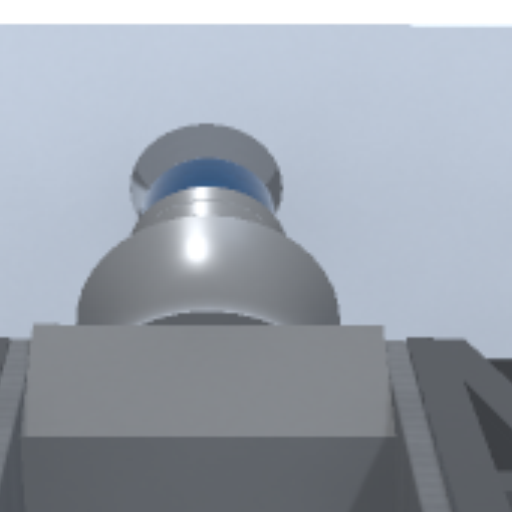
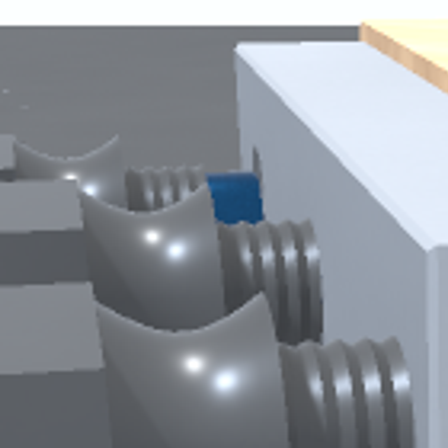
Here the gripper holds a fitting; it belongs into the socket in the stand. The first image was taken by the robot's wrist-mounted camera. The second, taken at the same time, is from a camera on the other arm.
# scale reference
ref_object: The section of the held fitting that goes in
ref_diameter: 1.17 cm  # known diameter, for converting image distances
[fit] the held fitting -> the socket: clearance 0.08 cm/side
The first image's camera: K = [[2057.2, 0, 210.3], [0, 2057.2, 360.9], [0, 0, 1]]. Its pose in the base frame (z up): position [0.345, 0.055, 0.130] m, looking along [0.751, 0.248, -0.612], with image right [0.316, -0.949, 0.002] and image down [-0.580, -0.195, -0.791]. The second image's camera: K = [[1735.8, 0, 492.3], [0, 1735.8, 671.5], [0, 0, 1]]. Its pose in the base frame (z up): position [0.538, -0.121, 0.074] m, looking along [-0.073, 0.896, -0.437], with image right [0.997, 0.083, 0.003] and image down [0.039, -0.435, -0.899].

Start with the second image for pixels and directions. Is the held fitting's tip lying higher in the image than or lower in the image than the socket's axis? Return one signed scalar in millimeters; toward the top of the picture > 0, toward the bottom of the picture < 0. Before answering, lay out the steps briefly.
Leading end at (258, 218), socket at (259, 200)
Gap along the axis ≈ 0.1 mm
Pushed straight in, it lands at (260, 218)
Its miss has a component of 17.9 px toward the bottom of the picture
Scale that way ≈ 8.05 px/mm
Offset = 17.9 / 8.05 = 2.2 mm
Final answer: -2.2
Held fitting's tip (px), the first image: (208, 211)
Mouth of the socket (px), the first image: (206, 189)
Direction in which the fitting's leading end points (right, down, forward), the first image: [0.00, -0.61, 0.79]
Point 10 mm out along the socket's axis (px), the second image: (180, 203)
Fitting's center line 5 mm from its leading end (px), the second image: (220, 220)
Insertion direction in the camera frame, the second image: [0.97, -0.10, 0.21]
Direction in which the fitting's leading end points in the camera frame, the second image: [0.97, -0.10, 0.21]
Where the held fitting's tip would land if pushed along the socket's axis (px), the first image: (208, 210)
